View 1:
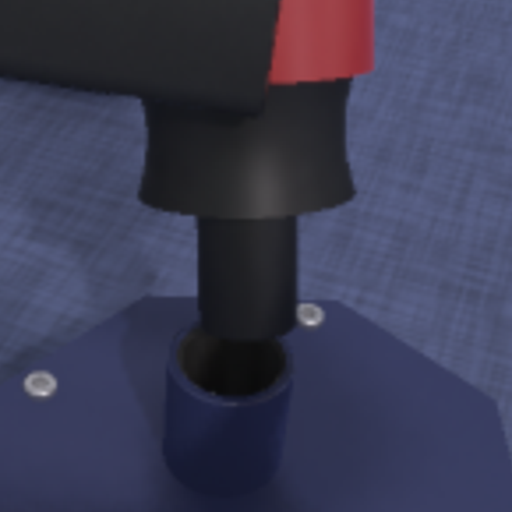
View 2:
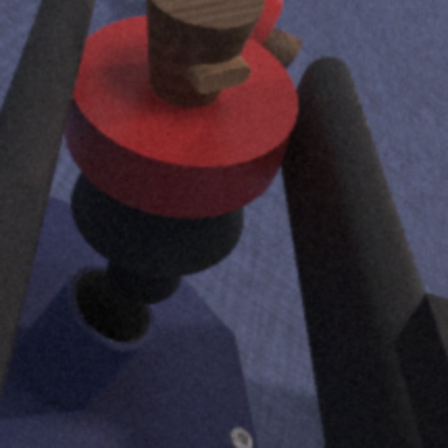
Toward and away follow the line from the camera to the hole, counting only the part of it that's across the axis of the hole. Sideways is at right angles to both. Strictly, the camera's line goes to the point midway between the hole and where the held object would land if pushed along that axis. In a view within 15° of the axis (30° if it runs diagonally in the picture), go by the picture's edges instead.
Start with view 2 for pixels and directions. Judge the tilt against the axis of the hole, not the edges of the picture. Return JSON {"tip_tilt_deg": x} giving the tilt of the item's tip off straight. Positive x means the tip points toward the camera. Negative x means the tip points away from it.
{"tip_tilt_deg": -18}
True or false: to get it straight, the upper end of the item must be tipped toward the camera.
False
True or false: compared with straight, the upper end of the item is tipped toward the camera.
True
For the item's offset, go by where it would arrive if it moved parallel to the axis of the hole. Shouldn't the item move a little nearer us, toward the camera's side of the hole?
Yes
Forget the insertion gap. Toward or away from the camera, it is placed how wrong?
Too far away from the camera
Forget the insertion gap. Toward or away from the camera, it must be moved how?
Toward the camera
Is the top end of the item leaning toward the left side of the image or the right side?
Left side
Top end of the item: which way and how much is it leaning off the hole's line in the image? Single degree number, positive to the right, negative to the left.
-18°
